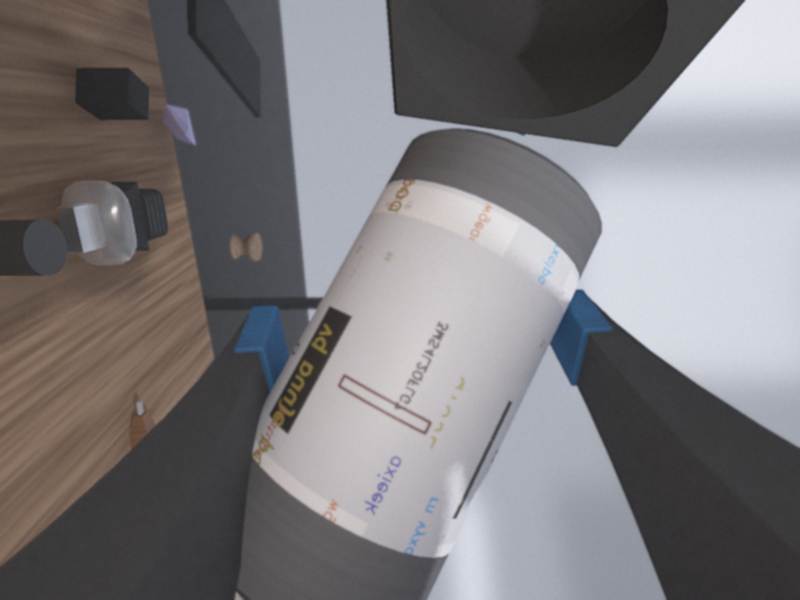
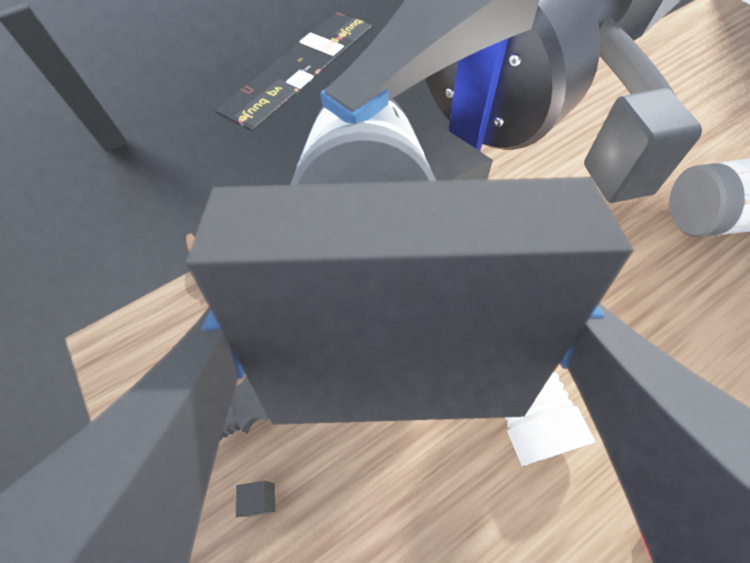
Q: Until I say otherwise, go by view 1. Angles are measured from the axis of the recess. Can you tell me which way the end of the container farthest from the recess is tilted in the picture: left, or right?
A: Left

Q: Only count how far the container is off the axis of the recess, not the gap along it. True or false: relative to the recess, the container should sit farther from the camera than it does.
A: False

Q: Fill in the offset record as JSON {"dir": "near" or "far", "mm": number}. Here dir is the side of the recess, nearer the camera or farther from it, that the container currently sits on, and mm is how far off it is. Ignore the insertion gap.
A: {"dir": "far", "mm": 9}
